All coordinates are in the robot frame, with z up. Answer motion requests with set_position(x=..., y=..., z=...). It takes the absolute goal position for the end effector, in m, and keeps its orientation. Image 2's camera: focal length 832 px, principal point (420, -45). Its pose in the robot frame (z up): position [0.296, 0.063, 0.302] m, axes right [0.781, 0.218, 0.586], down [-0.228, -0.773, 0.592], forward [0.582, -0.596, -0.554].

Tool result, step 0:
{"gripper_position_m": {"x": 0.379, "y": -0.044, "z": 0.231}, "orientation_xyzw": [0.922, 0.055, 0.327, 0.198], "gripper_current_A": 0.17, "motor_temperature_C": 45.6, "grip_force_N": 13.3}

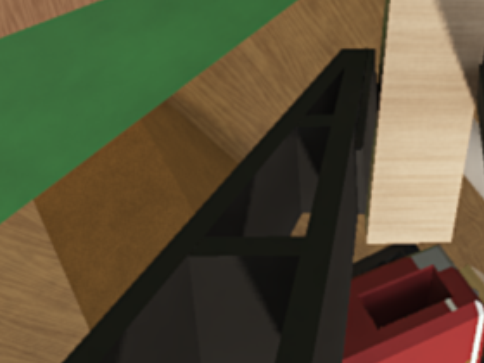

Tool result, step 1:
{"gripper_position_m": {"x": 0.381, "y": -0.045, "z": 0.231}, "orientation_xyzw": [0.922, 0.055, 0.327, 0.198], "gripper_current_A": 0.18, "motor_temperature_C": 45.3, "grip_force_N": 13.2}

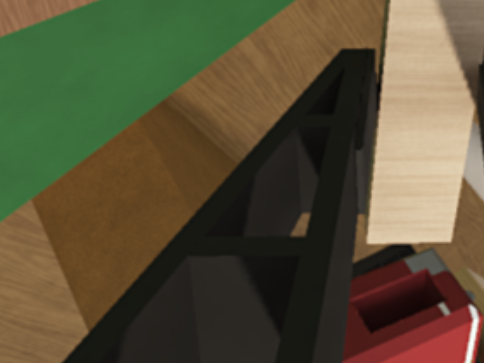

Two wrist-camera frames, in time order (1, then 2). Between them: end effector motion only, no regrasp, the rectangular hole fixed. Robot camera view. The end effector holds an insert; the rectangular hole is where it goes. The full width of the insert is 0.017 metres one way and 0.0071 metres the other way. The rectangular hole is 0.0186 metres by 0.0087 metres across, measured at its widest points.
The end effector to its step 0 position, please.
set_position(x=0.379, y=-0.044, z=0.231)
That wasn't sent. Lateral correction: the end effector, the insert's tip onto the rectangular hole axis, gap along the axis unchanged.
set_position(x=0.381, y=-0.045, z=0.231)
